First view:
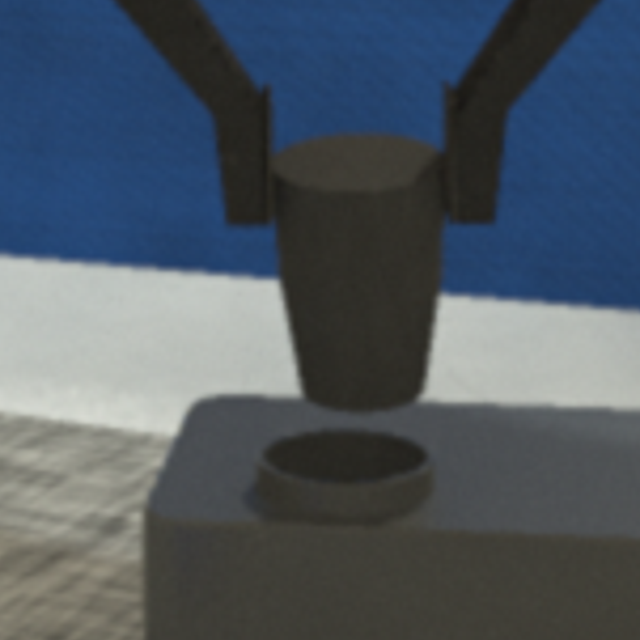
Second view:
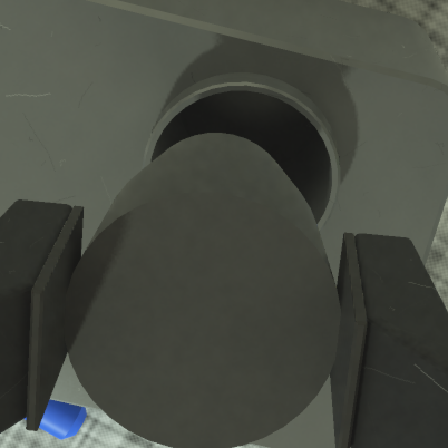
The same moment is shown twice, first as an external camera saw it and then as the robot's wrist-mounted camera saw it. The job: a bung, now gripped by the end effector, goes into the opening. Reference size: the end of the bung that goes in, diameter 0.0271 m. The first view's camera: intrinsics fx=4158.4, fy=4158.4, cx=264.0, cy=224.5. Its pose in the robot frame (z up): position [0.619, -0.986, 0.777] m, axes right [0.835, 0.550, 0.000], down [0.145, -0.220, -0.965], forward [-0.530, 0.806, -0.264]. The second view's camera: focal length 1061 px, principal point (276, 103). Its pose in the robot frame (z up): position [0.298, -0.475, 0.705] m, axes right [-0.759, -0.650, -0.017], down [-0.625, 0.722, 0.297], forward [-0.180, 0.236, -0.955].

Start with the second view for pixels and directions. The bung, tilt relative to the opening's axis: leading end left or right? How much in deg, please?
Left, 1 degree

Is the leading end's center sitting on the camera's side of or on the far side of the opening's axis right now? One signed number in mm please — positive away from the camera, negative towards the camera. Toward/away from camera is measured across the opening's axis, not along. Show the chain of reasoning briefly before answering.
The second view: leading end at (216, 204), opening at (240, 178)
The first view: leading end at (363, 388), opening at (345, 455)
Let g be the gap along the axis, d the offset away from the second view's camera, and s the offset to the right in the second view
s ≈ -2.9 mm
In the second view it looks 4.1 mm out along the axis: 0.37 g + 0.93 d + 0.02 s = 4.1
In the first view it looks 11.2 mm out along the axis: 0.95 g + 0.32 d = 11.2
Solving: g = 11.9 mm, d = -0.3 mm
Answer: -0.3

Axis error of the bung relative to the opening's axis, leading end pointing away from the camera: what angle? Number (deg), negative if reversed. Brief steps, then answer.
Leading end at (216, 204)
30 mm back along its center line: (206, 287)
If it were straight, that would be at (197, 307)
The difference has a component of 20.9 px towards the camera
At about 7.97 px/mm, that's 20.9 / 7.97 = 2.6 mm
Its rear end leans asin(2.6 / 30) = 5° that way, so its leading end points away from the camera
Answer: 5

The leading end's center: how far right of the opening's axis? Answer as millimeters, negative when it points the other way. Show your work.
Leading end at (216, 204), opening at (240, 178)
Gap along the axis ≈ 11.9 mm
Pushed straight in, it lands at (221, 174)
Its miss has a component of 19.6 px left
Scale that way ≈ 6.63 px/mm
Offset = 19.6 / 6.63 = 3.0 mm
Answer: -3.0
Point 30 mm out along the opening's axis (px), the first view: (346, 283)
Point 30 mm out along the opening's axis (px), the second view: (228, 266)
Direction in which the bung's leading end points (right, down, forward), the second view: [-0.02, -0.22, 0.98]
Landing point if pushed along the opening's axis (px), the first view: (362, 456)
